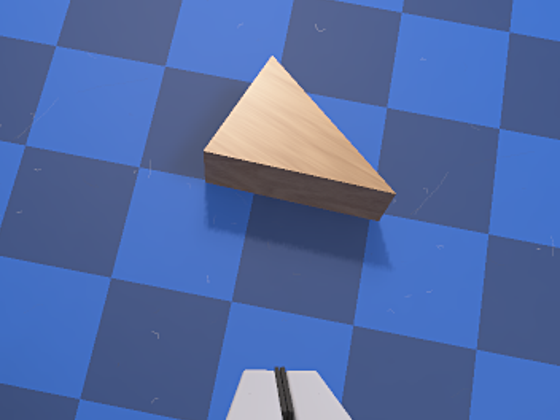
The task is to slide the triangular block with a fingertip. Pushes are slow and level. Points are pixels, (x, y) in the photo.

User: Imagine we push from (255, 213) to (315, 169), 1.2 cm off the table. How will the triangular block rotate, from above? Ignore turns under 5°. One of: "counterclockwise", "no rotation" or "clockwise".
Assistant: counterclockwise
